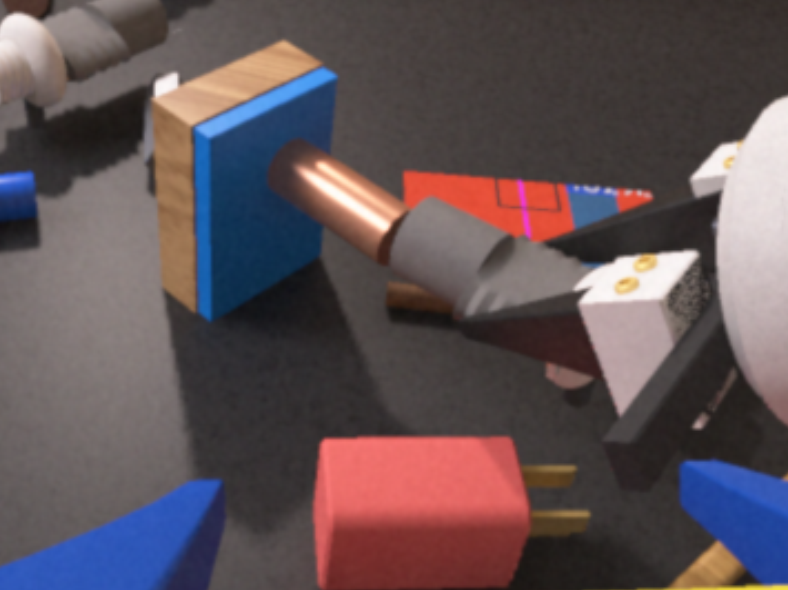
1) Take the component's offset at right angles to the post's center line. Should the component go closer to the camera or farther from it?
Farther

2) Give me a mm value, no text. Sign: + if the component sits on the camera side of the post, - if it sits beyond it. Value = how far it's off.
4

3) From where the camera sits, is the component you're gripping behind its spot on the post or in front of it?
In front

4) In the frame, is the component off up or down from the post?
up

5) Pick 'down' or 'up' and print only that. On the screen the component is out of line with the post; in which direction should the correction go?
down

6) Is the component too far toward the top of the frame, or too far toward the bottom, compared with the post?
Too far toward the top

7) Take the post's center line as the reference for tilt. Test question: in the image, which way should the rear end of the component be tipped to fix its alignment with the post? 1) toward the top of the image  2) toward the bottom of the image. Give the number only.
2

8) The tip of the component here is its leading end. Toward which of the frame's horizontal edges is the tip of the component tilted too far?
Toward the bottom edge

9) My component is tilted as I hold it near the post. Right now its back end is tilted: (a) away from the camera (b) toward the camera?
a

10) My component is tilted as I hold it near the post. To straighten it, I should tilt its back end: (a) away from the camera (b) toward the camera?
b
